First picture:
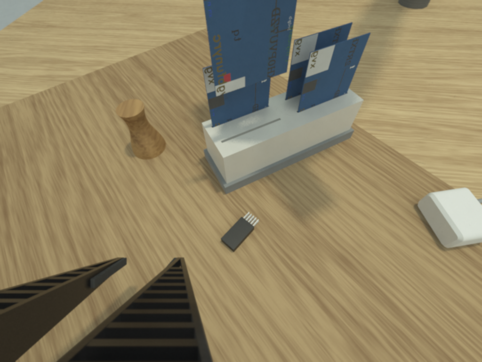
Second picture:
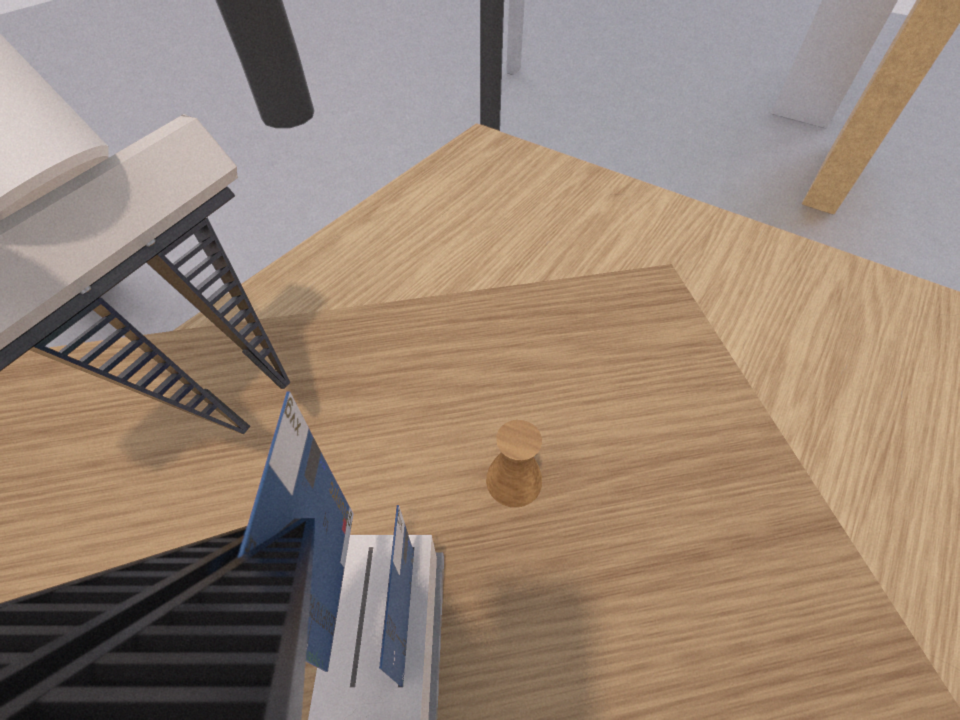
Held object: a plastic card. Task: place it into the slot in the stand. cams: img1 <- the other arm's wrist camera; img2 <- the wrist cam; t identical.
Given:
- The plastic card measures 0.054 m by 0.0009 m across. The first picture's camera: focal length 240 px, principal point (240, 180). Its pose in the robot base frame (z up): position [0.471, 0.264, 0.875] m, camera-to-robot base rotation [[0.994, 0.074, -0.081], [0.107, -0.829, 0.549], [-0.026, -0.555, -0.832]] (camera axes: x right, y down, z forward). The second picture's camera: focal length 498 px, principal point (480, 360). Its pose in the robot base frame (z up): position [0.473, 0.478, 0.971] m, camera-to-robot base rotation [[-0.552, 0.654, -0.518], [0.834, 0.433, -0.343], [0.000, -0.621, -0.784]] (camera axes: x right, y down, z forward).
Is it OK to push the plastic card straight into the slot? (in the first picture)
Yes. It's lined up and straight, so push it straight in.
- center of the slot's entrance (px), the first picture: (251, 130)
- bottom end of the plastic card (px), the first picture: (252, 83)
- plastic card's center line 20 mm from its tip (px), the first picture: (253, 54)
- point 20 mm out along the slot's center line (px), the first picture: (252, 110)
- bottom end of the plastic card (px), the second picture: (340, 585)
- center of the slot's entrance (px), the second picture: (362, 611)
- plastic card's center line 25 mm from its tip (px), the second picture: (324, 565)
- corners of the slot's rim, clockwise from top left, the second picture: (368, 547), (373, 547), (355, 687), (349, 687)
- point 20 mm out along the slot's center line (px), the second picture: (353, 600)
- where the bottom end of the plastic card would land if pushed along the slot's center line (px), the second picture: (362, 611)
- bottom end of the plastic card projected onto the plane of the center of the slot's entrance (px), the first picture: (251, 130)
